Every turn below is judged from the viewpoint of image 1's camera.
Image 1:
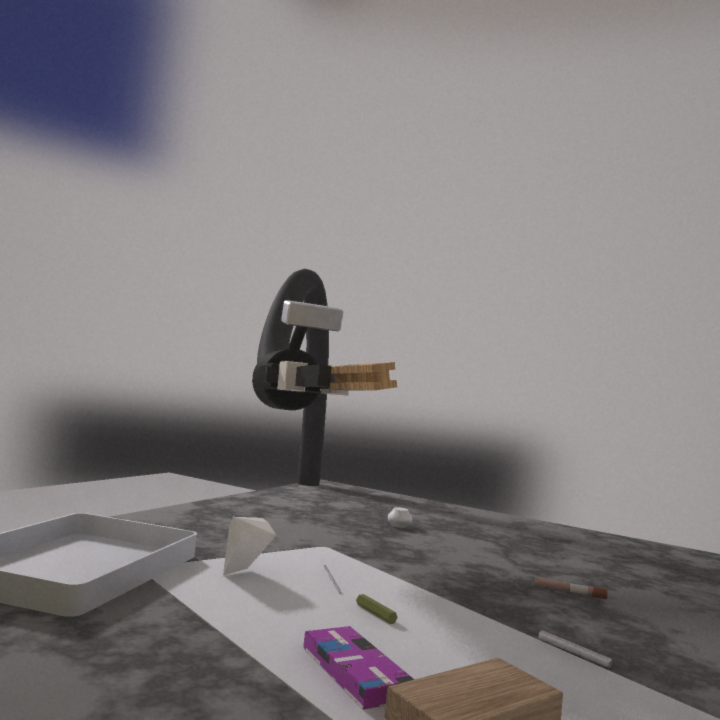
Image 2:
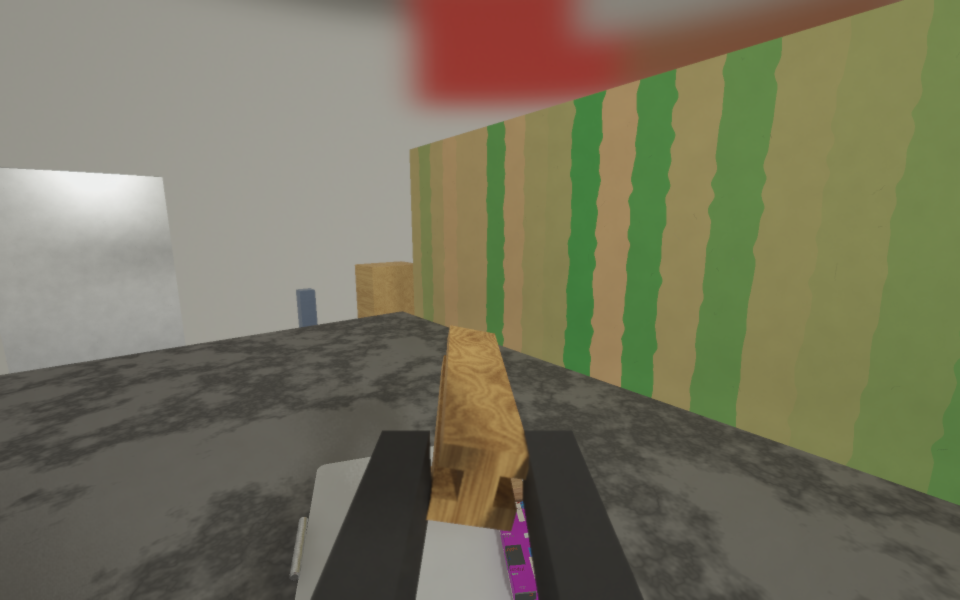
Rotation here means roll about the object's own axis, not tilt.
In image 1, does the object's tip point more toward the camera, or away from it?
Toward

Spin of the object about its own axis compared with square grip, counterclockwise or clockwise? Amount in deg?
Counterclockwise, 12°

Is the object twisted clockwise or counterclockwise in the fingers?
Counterclockwise
